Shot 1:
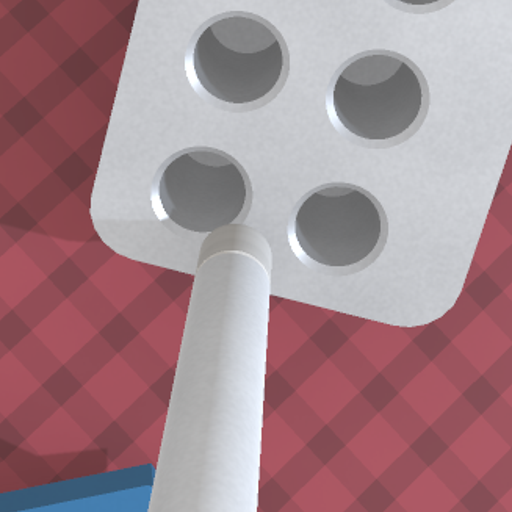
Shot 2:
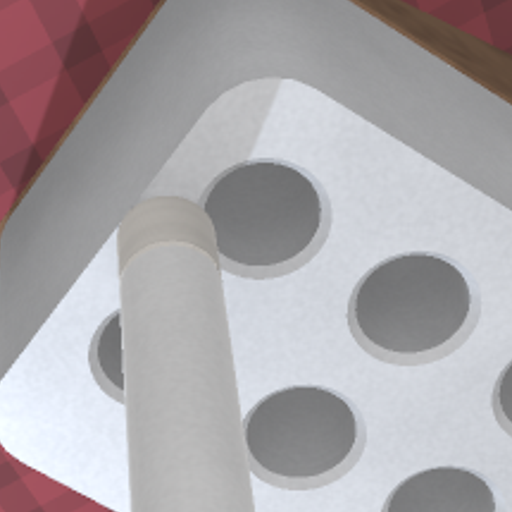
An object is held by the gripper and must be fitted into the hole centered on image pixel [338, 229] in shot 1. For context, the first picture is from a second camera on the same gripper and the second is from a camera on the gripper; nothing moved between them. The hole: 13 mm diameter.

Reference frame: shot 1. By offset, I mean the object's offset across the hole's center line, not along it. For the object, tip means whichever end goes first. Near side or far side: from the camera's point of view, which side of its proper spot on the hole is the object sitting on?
Far side
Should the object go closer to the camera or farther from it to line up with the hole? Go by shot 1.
Closer
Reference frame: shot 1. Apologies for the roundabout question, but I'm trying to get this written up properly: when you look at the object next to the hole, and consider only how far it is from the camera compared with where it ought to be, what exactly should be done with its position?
Move it closer to the camera
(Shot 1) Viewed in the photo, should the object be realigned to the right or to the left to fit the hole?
Right
